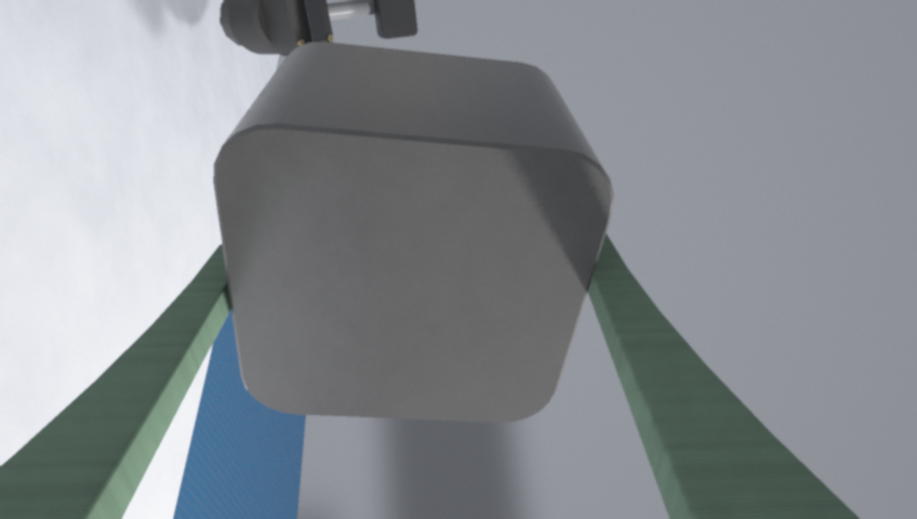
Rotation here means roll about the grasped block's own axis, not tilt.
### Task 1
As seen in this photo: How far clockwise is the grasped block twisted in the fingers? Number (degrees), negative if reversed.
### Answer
8
